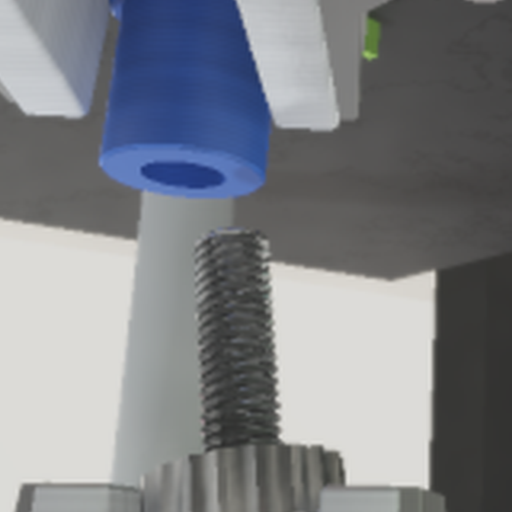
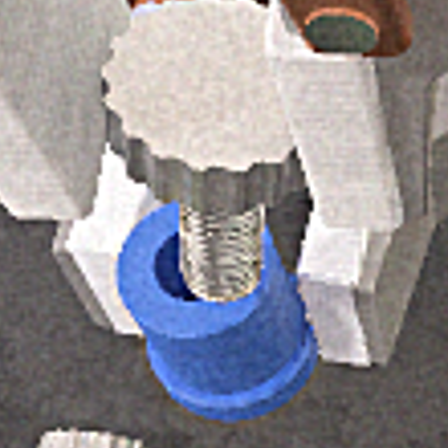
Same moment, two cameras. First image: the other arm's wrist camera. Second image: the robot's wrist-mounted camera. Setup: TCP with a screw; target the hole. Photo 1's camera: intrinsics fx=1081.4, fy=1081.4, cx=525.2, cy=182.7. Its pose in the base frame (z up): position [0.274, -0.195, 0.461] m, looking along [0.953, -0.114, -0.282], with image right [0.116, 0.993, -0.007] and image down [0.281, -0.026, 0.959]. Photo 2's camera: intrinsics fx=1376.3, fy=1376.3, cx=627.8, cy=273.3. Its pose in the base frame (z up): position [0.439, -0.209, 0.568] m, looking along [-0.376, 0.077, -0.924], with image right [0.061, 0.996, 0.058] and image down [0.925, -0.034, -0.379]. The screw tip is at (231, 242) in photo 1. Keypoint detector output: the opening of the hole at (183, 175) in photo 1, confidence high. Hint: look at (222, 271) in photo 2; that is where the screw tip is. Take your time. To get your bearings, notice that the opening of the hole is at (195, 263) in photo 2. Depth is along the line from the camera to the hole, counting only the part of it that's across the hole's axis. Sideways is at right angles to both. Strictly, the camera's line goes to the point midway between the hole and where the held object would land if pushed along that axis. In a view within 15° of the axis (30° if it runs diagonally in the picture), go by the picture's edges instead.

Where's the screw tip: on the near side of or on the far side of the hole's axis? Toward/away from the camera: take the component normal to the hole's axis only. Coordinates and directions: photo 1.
far side

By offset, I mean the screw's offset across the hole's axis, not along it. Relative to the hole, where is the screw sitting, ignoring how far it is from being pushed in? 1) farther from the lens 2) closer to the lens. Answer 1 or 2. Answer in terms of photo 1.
1

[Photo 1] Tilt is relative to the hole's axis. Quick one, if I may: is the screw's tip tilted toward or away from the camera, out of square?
Away

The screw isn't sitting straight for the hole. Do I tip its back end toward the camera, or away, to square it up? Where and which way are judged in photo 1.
Away

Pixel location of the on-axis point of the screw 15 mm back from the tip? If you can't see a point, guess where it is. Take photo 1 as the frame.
(239, 376)

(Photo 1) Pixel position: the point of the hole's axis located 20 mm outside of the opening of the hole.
(161, 363)

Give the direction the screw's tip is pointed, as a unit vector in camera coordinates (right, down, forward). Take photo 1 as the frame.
[-0.17, -0.88, 0.45]

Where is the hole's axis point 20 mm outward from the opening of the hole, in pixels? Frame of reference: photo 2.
(146, 173)

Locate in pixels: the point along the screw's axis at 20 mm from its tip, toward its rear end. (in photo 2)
(222, 156)

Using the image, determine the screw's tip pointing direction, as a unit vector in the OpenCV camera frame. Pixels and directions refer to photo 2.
[-0.24, 0.52, 0.82]

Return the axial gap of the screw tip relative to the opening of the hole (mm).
6

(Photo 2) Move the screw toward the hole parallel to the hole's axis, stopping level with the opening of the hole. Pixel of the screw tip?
(234, 296)

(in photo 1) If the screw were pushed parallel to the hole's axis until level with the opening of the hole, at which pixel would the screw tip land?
(237, 186)

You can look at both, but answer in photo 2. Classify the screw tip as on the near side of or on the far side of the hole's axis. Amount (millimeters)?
6 mm to the near side

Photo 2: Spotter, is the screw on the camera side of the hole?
Yes
